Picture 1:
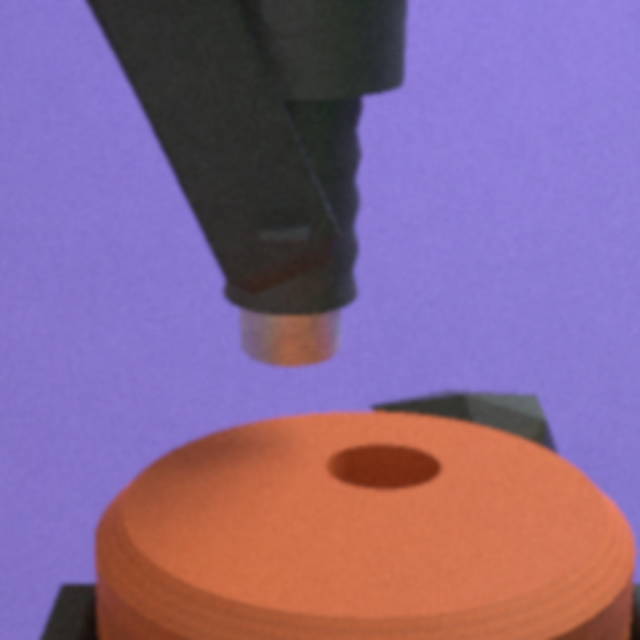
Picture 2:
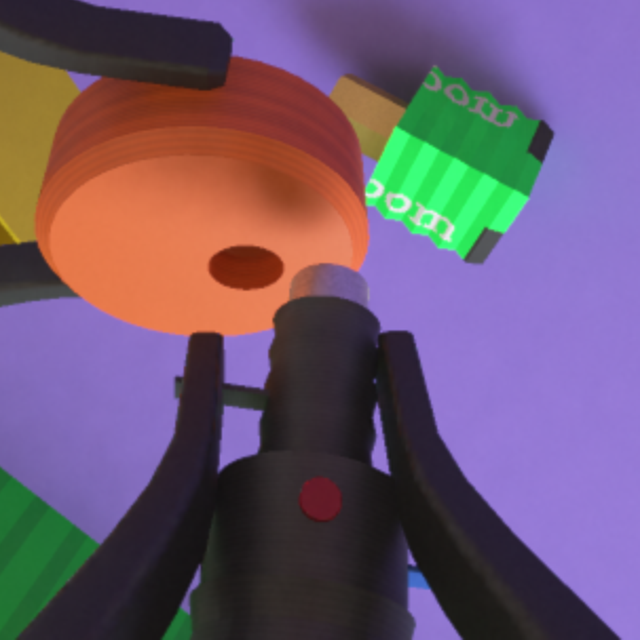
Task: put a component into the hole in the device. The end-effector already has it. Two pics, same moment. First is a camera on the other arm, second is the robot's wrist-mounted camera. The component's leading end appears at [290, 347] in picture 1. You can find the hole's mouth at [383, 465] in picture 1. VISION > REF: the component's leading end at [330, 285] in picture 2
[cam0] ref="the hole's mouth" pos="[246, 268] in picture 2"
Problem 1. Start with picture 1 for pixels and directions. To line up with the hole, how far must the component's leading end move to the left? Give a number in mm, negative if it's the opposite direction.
-8.8

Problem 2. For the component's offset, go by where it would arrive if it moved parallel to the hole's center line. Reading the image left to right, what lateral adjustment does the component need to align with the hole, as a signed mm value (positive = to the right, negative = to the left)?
+8.8 mm

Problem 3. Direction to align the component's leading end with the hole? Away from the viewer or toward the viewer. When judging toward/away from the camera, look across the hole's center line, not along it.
toward

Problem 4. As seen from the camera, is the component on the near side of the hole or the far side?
far

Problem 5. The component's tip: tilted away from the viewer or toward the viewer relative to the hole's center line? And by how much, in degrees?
6° away

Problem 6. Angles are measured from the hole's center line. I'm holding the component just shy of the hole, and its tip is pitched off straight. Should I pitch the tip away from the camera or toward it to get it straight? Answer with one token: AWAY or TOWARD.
TOWARD

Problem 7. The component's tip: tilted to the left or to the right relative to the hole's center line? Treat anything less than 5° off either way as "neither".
neither
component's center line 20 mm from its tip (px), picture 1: [291, 146]
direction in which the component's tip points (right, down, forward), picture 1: [-0.02, 0.93, 0.38]
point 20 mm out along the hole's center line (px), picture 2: [241, 402]
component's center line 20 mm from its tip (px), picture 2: [316, 437]
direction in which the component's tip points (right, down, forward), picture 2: [0.11, -0.72, 0.69]
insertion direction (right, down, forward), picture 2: [-0.01, -0.71, 0.70]
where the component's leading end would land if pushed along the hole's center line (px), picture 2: [327, 233]
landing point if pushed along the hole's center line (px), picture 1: [291, 425]

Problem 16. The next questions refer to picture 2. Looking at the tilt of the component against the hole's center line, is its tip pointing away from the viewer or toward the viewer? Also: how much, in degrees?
0°
